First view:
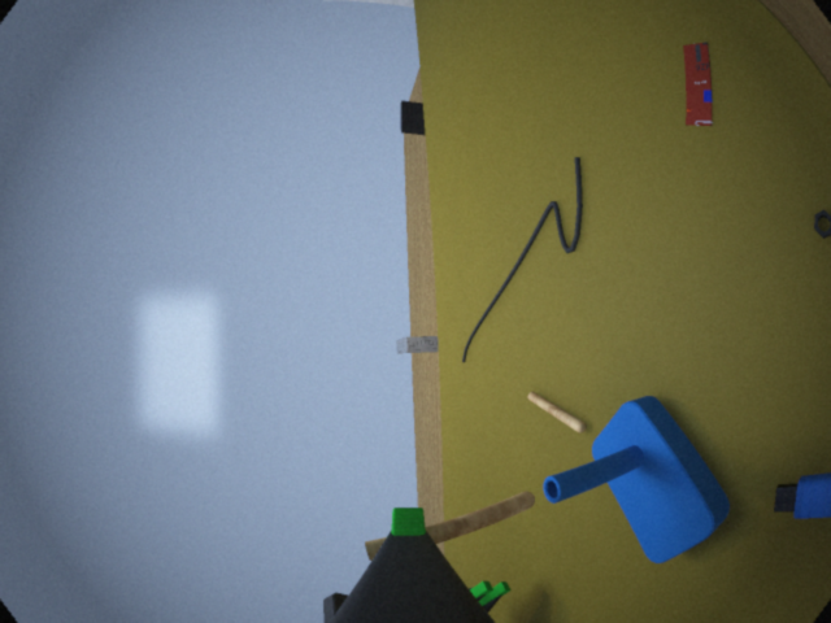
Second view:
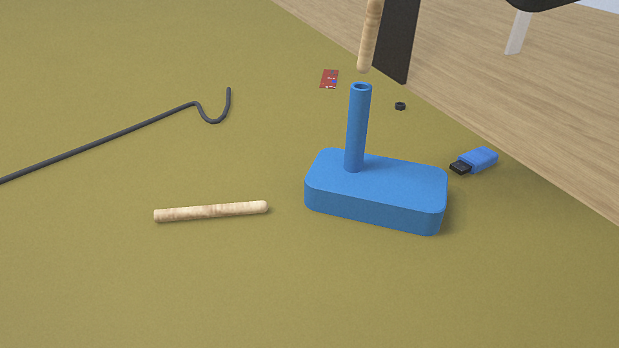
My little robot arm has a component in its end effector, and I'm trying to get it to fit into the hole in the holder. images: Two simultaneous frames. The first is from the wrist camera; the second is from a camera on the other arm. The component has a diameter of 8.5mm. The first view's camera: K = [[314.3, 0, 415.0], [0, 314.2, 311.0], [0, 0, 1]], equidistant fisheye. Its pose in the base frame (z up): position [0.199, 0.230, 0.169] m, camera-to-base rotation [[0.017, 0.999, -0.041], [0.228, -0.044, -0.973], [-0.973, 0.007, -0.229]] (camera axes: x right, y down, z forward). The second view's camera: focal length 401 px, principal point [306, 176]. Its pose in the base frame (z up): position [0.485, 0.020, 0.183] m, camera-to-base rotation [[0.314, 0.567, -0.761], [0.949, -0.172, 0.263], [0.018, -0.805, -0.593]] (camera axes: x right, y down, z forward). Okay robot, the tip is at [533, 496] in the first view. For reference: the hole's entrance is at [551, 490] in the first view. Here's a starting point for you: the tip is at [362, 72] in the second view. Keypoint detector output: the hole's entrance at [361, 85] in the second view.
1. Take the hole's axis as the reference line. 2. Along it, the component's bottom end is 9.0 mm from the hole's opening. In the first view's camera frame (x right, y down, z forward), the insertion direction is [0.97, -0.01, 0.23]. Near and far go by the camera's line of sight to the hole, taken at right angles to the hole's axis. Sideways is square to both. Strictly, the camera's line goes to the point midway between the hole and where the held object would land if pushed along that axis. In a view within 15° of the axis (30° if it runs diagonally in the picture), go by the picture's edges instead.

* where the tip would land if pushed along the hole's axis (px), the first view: [549, 491]
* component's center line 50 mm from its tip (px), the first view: [426, 536]
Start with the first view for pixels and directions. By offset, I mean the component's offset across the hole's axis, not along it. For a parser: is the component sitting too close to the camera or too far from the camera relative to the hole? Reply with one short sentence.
It is too far from the camera.
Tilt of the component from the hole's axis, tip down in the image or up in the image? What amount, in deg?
up, 8 degrees
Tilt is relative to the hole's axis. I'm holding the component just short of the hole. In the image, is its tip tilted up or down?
Up
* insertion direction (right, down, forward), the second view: [-0.02, 0.81, 0.59]
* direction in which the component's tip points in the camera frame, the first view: [0.96, -0.17, 0.23]
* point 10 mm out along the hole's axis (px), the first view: [533, 495]
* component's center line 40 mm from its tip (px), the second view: [375, 5]
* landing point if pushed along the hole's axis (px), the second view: [361, 86]
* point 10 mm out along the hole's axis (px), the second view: [363, 69]
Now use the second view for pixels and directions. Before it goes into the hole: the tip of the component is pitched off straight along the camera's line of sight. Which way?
Away from the lens
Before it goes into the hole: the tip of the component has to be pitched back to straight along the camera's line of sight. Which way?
Toward the lens
